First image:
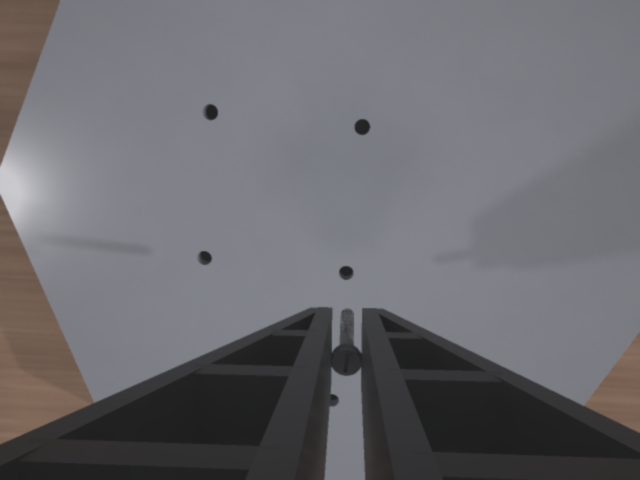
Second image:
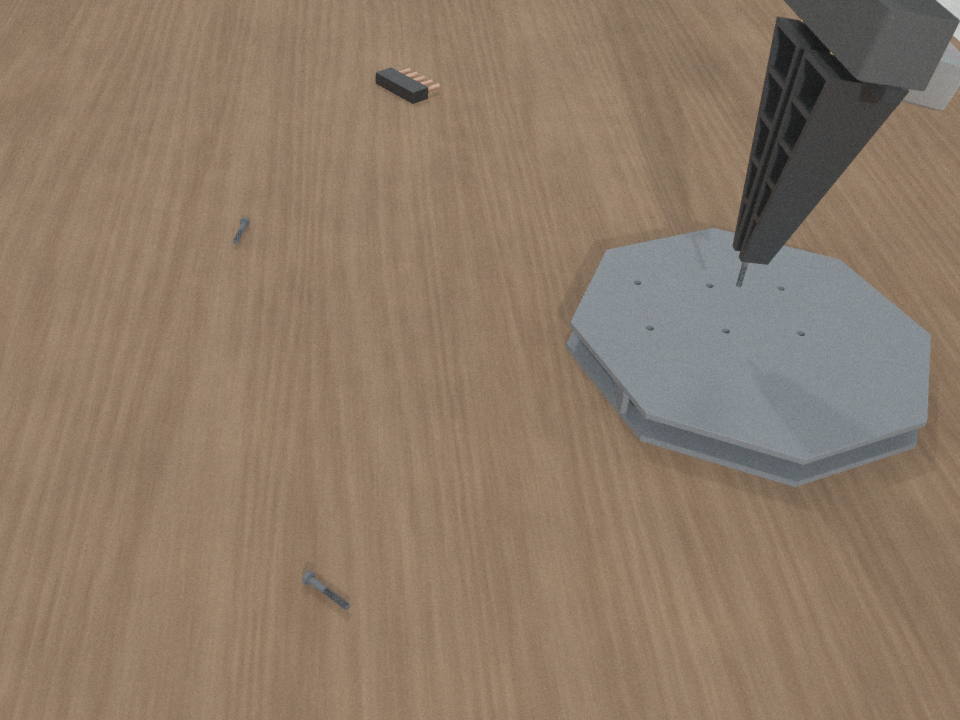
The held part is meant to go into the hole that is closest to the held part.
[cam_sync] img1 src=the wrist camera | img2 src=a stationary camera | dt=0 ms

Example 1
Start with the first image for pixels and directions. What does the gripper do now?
It's lined up and straight, so guide it straight in.
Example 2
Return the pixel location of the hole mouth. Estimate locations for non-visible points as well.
(346, 272)
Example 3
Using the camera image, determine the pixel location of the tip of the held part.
(347, 314)
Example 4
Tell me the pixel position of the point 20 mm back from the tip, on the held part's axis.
(346, 355)
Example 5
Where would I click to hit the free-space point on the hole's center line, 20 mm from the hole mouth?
(345, 298)
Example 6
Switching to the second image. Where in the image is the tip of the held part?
(738, 285)
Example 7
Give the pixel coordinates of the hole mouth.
(725, 330)
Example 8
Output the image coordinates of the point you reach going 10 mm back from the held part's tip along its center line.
(743, 269)
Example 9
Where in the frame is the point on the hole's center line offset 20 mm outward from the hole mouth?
(734, 300)
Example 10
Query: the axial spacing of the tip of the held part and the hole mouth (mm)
29 mm
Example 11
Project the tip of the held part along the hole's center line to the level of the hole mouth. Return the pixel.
(725, 331)
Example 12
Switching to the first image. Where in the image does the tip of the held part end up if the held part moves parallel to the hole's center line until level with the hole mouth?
(347, 274)
